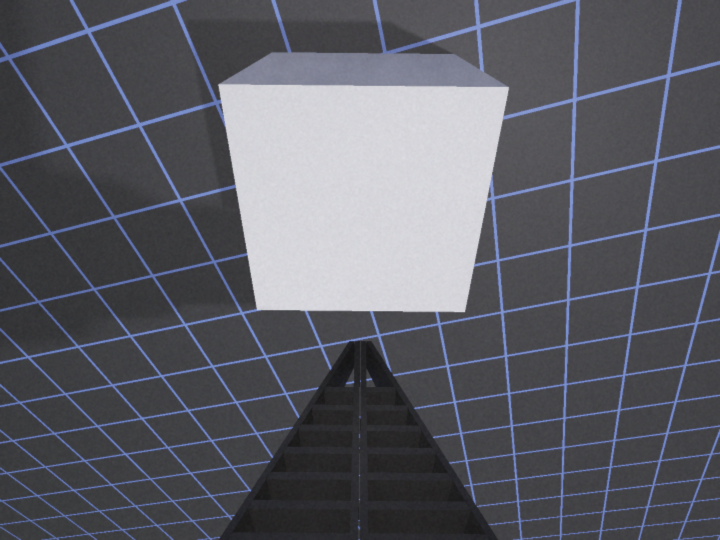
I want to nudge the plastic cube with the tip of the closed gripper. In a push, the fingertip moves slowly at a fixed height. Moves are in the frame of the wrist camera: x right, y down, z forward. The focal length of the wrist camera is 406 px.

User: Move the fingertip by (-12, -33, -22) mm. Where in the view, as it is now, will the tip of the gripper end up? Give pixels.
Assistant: (309, 237)

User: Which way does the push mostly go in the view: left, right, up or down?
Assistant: up

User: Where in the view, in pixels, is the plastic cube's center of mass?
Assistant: (362, 173)

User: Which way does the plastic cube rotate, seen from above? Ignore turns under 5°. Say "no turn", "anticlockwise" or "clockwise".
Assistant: clockwise

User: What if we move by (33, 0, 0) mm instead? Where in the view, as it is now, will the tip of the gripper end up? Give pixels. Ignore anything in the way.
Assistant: (472, 354)

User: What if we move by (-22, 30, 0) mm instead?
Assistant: (286, 456)

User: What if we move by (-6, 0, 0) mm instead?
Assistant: (340, 354)

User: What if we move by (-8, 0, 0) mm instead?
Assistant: (334, 354)
